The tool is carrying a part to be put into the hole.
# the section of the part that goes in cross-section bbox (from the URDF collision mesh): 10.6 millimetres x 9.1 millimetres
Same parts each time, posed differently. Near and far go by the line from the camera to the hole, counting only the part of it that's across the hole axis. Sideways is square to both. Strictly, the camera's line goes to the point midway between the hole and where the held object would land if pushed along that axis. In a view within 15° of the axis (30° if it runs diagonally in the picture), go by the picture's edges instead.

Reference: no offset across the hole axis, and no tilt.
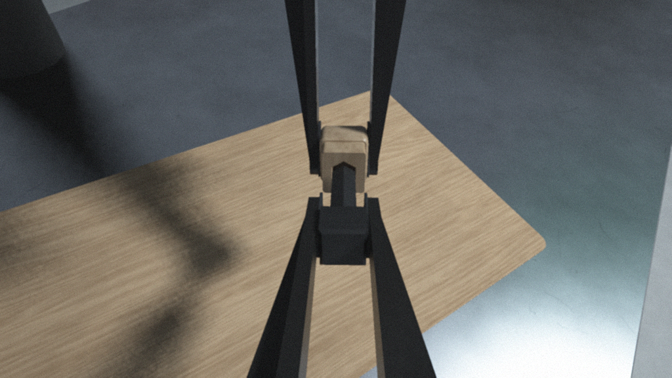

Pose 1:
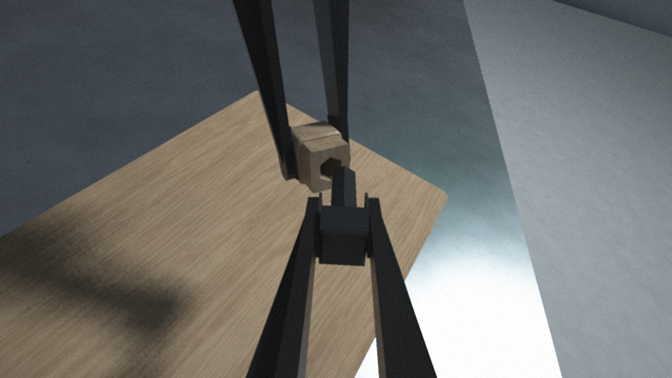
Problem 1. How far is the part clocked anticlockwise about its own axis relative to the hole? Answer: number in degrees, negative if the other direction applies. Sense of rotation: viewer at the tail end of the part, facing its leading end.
-3
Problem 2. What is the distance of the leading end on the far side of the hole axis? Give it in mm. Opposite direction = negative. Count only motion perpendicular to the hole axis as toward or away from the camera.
+3
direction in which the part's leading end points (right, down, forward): [0.02, -0.55, 0.84]

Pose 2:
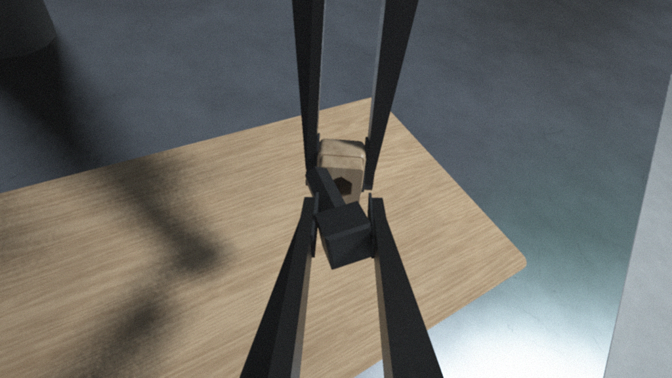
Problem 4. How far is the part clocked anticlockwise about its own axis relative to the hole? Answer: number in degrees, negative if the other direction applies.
+13
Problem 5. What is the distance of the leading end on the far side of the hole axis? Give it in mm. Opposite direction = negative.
-6
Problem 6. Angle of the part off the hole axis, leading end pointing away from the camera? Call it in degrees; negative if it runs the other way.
0
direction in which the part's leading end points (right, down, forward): [-0.29, -0.54, 0.79]

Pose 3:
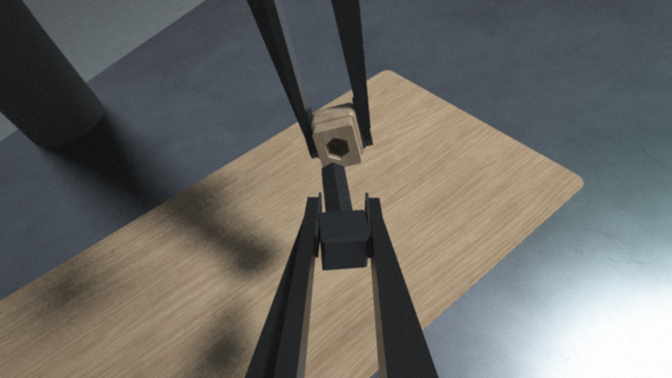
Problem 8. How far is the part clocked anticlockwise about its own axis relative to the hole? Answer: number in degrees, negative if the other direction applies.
-15
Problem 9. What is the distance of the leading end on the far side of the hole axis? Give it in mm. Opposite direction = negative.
+2
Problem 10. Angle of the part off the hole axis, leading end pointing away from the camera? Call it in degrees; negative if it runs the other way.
-6
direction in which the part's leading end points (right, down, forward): [-0.10, -0.63, 0.77]

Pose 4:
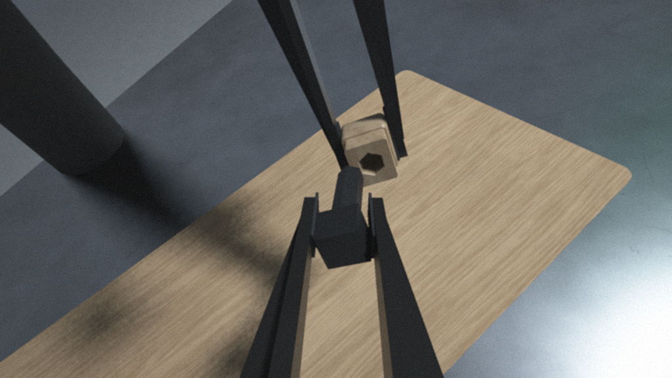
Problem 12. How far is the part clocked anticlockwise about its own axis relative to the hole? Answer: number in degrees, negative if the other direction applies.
+1
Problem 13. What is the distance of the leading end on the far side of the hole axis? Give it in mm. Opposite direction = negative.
+2
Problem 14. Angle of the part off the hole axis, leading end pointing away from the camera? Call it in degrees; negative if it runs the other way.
-1
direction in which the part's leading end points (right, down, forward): [0.10, -0.57, 0.82]
